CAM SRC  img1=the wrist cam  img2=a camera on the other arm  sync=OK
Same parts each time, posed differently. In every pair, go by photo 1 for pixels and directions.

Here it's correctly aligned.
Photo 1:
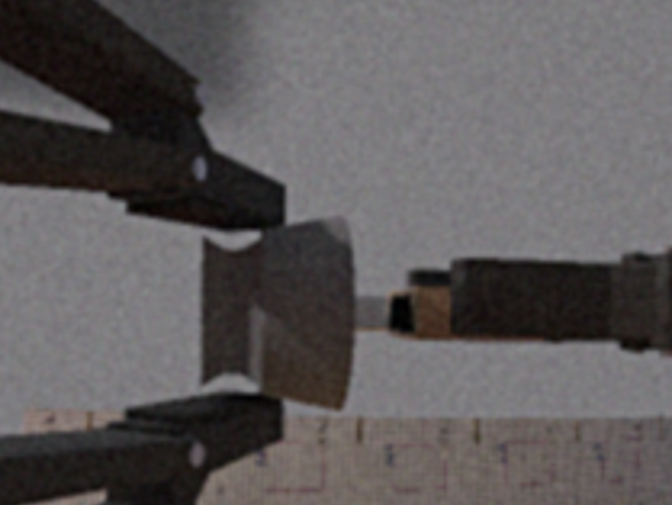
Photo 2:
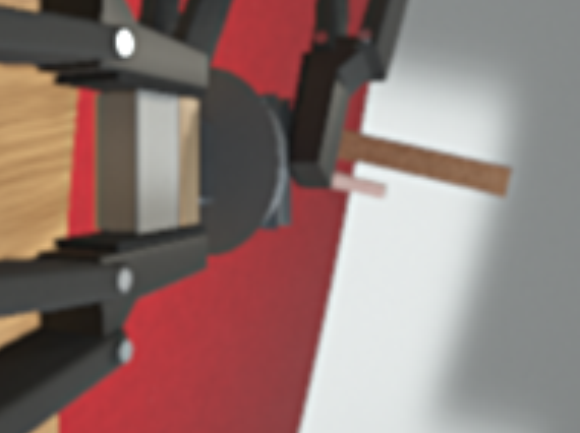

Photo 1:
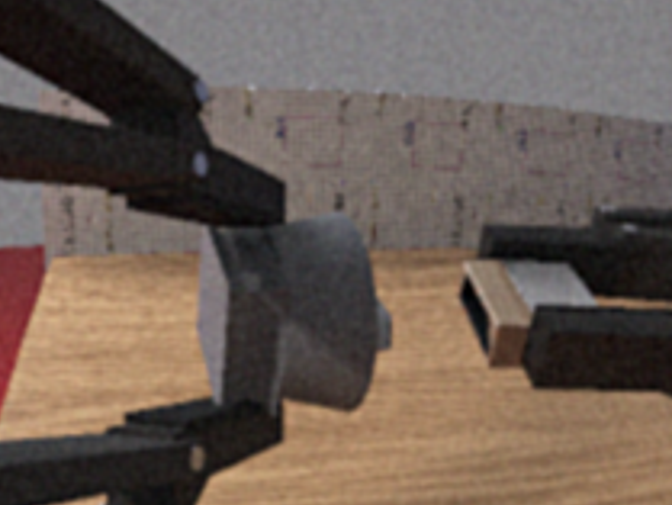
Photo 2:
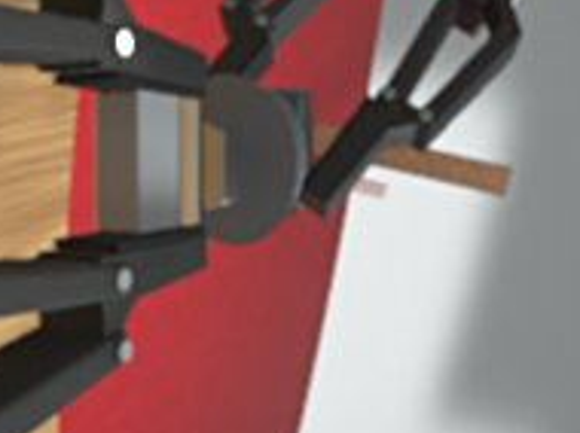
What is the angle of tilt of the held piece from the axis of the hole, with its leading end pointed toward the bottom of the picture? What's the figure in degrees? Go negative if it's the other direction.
-1

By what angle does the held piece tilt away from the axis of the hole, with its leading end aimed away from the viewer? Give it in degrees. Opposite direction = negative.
11

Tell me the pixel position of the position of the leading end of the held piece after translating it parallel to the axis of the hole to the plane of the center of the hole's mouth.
(472, 311)

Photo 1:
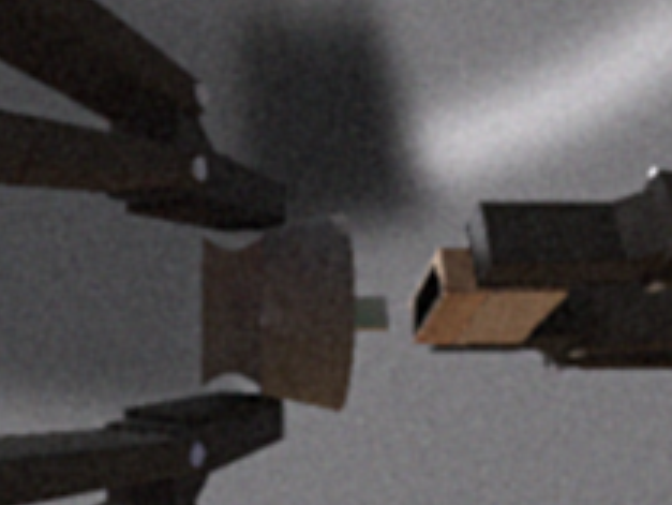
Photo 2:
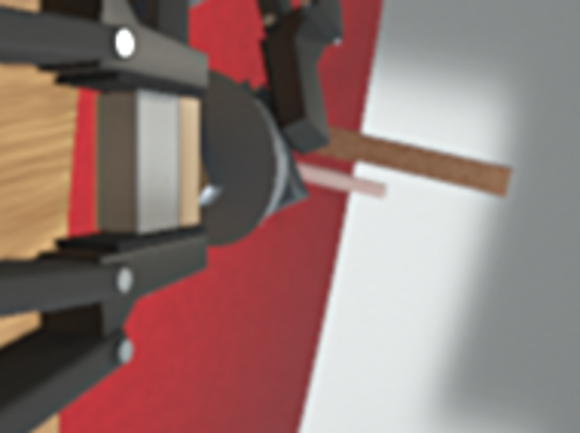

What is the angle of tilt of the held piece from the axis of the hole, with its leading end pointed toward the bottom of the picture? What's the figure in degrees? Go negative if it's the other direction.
2

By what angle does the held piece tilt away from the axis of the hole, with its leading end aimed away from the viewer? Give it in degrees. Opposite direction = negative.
-1

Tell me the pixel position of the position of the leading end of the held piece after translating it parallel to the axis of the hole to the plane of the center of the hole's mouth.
(428, 312)
